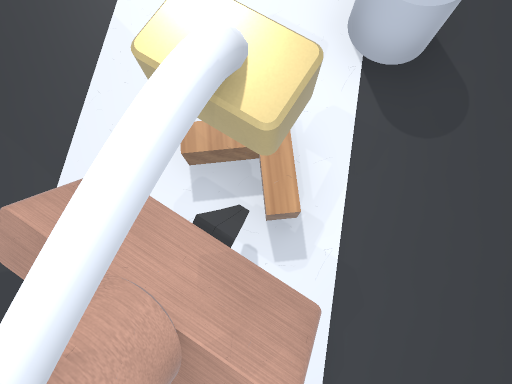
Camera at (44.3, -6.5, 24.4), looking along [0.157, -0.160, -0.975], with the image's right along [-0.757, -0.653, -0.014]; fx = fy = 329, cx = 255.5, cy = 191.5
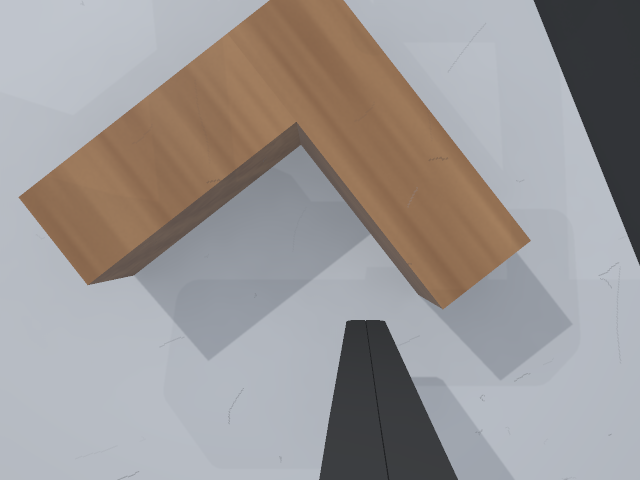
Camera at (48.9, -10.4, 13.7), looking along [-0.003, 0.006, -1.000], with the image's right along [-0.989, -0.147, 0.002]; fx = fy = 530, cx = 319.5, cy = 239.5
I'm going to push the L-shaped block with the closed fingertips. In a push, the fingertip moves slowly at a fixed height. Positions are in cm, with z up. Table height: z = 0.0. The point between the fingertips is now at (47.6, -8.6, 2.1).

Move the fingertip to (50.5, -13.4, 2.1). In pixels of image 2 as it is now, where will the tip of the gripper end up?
(269, 91)

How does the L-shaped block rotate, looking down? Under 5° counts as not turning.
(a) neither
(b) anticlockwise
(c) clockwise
a

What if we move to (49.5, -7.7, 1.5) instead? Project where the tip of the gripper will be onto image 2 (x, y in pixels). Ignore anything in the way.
(275, 349)

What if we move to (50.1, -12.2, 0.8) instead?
(282, 156)

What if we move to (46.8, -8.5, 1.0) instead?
(393, 328)

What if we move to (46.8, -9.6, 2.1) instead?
(412, 287)
